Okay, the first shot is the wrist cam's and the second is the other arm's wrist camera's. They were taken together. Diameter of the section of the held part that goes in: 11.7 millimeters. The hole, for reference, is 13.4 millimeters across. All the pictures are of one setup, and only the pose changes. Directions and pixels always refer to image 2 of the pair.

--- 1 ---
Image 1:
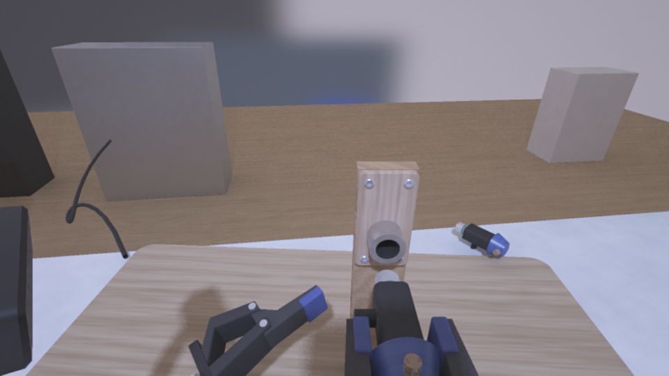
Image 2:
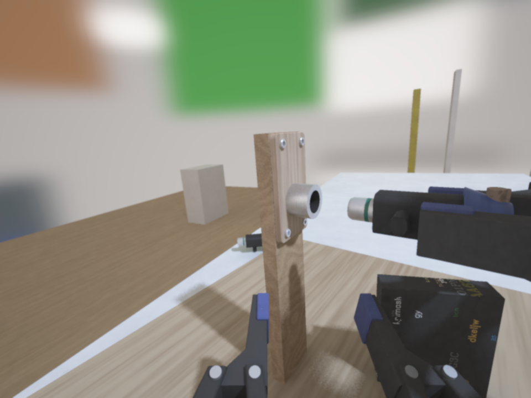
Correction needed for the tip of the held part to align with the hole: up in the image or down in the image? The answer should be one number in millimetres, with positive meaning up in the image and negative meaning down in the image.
1.2

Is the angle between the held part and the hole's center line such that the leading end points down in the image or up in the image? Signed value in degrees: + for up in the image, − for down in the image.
0.0

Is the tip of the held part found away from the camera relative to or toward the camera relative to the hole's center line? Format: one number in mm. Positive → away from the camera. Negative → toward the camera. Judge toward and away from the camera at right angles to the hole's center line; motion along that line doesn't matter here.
-3.8
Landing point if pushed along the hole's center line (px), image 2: (311, 203)

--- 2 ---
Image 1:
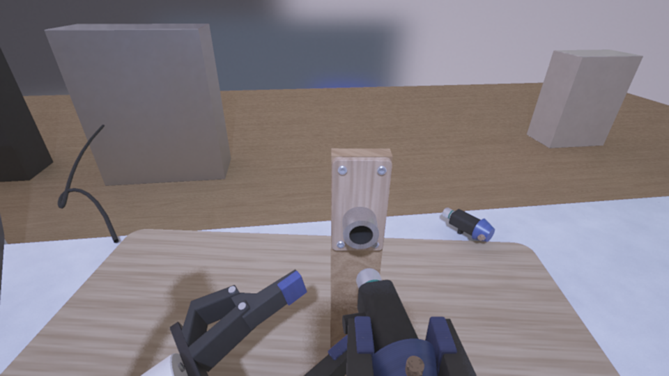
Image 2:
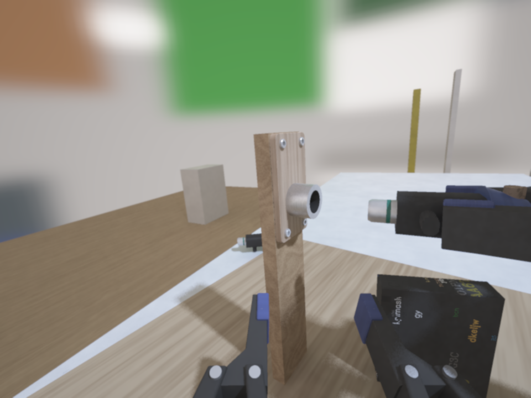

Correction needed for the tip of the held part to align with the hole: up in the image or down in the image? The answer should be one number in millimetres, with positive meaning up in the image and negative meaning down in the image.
1.4

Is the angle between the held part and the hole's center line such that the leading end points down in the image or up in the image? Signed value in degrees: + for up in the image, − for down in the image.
-3.0

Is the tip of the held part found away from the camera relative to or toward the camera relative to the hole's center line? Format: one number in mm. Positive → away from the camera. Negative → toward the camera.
1.2
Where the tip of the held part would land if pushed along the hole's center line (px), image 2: (315, 204)

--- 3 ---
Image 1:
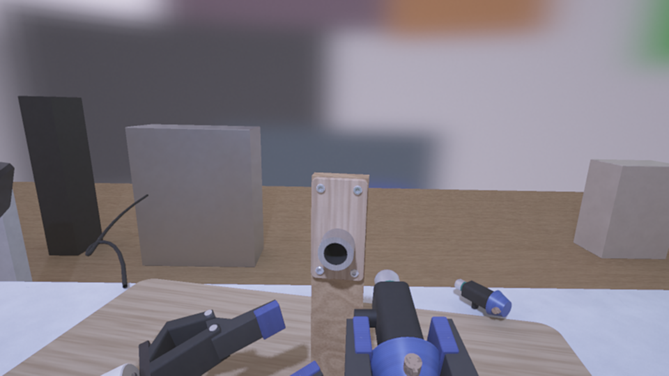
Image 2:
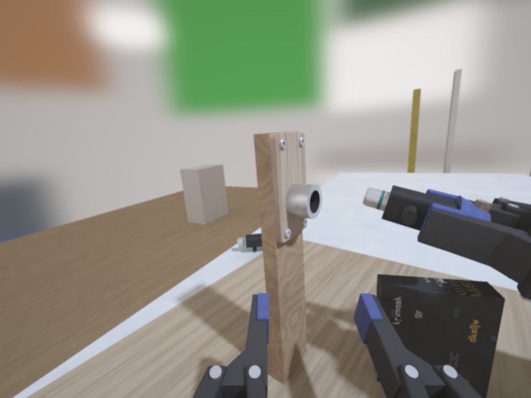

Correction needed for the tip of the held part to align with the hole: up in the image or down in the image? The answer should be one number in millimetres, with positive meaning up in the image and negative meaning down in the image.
-6.3

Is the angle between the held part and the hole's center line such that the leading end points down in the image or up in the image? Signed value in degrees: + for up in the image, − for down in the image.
11.7

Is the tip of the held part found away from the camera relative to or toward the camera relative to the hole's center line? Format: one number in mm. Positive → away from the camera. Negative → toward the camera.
26.3
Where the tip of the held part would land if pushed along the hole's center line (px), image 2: (333, 193)

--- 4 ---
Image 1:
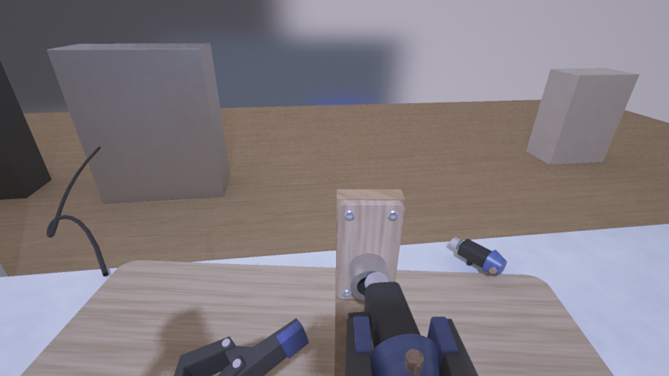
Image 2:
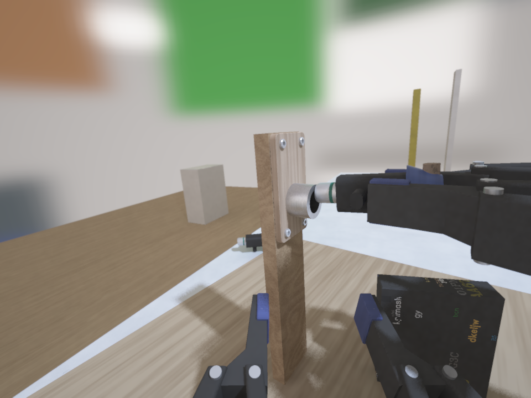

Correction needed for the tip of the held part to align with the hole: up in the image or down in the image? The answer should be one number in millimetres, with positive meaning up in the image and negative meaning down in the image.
-5.3

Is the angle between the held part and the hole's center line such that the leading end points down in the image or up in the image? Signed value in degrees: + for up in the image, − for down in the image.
-4.4

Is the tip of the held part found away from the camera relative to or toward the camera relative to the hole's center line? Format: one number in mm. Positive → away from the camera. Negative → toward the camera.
0.9
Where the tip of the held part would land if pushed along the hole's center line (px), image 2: (316, 192)
